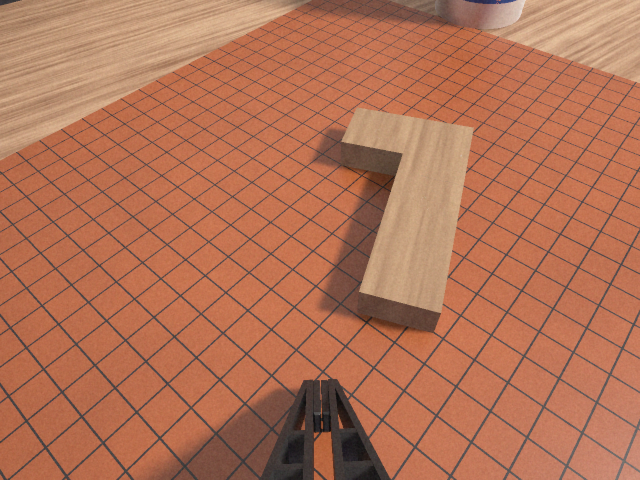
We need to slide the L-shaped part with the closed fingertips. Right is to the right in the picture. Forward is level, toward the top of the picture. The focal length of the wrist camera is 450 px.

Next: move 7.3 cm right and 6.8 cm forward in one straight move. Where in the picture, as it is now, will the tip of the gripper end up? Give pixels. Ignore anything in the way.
(511, 214)

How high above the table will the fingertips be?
0.6 cm

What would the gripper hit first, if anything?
The L-shaped part
